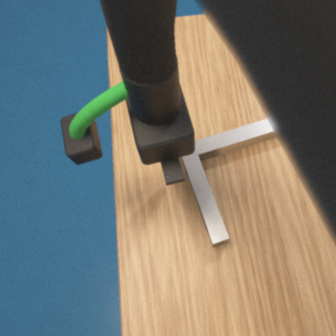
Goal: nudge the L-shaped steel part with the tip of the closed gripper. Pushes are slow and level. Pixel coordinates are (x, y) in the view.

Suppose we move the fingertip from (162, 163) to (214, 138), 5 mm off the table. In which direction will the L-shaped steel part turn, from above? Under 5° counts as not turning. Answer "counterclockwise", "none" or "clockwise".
clockwise
